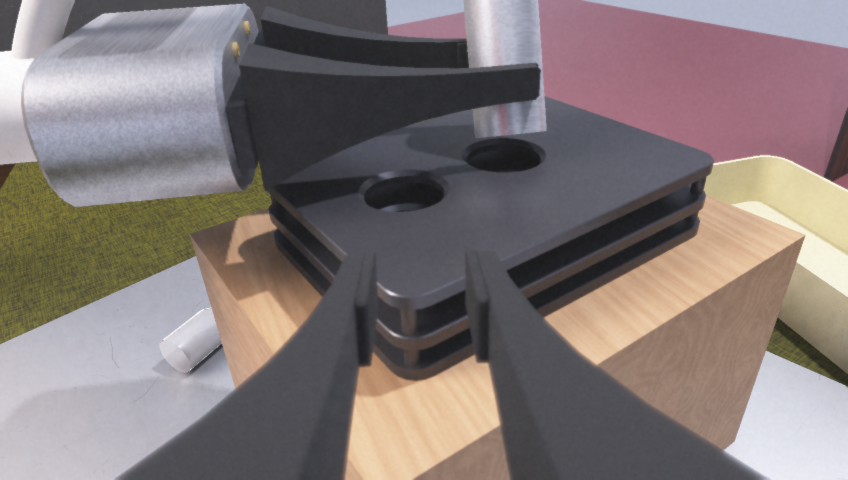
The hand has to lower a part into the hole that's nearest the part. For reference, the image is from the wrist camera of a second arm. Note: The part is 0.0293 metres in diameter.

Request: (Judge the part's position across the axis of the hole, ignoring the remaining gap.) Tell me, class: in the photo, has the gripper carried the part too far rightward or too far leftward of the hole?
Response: It has carried it too far rightward.
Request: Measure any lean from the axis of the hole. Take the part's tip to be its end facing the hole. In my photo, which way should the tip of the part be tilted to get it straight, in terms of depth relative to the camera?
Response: Away from the camera
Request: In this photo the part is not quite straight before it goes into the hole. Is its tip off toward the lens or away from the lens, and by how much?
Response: Toward the lens, 22°
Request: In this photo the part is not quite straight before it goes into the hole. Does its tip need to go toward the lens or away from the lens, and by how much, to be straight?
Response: Away from the lens, 22°
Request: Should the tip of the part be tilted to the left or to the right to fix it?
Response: The tip should be tilted to the left.
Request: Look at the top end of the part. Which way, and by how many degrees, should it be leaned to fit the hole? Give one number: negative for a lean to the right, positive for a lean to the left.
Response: -6°
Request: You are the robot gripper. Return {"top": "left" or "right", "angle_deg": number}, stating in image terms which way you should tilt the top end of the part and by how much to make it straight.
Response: {"top": "right", "angle_deg": 6}
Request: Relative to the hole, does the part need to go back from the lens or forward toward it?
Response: Forward toward the lens, 3 mm.
